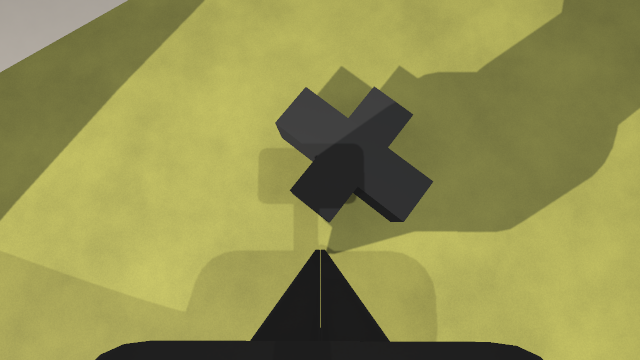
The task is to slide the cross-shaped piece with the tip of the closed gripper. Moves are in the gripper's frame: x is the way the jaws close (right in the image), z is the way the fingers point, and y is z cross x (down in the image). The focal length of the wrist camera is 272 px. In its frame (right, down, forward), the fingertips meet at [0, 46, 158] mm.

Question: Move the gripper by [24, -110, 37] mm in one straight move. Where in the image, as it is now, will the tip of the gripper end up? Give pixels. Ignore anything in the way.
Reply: [360, 63]

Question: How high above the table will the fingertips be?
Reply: 21 mm

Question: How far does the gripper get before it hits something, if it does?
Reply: About 16 mm
